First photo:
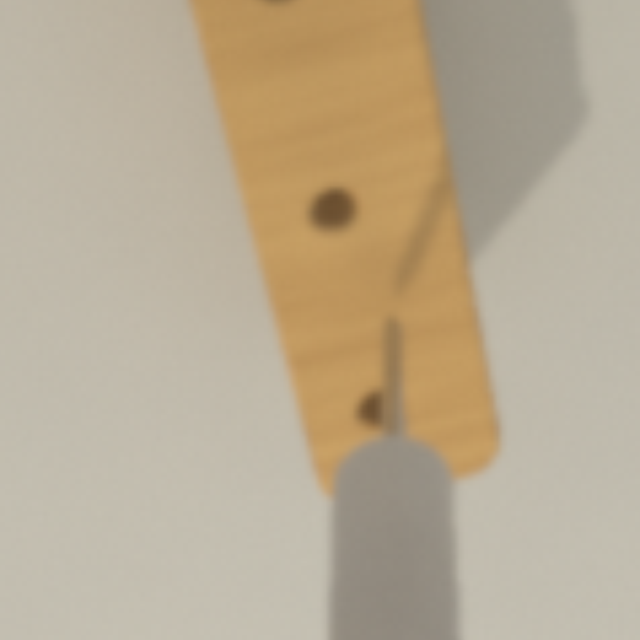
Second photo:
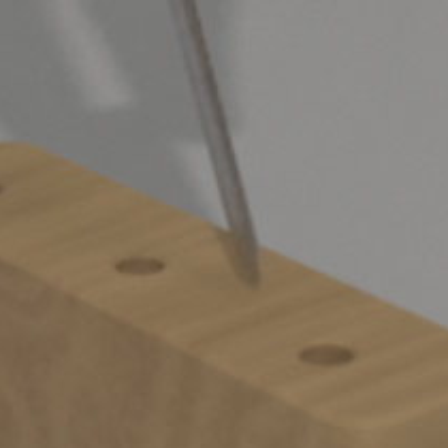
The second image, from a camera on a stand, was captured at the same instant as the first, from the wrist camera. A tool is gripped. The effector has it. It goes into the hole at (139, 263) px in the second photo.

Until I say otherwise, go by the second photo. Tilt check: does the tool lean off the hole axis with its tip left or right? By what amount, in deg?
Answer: right, 15 degrees
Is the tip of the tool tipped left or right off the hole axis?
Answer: right
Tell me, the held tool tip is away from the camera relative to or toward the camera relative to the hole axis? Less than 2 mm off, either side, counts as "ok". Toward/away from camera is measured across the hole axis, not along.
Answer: toward
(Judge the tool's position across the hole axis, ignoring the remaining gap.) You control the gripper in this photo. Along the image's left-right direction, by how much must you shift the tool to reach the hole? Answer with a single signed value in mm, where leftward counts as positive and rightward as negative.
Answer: +10.1 mm
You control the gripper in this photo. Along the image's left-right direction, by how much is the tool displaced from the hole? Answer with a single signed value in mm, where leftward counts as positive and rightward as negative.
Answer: -10.1 mm
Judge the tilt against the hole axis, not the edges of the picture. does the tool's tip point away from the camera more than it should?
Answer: no
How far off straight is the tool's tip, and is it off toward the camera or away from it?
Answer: 6°, toward the camera
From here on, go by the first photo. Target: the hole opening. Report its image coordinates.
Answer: [334, 211]
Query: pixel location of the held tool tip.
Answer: [392, 315]
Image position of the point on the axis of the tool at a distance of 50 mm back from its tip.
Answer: [394, 605]
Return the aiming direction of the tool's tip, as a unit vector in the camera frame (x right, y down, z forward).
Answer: [-0.02, -0.58, 0.82]
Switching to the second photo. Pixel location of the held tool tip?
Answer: [255, 281]
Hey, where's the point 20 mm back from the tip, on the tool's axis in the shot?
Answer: [198, 64]
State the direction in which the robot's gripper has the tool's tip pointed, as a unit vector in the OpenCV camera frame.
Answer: [0.33, 0.87, 0.36]
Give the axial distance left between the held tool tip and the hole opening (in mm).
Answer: 1.4 mm
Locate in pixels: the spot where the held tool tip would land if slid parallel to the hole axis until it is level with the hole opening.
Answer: [255, 296]
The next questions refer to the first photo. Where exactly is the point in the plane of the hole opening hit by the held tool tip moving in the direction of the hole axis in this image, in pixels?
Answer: [389, 306]
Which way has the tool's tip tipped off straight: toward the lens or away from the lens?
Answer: Away from the lens, by 14°.
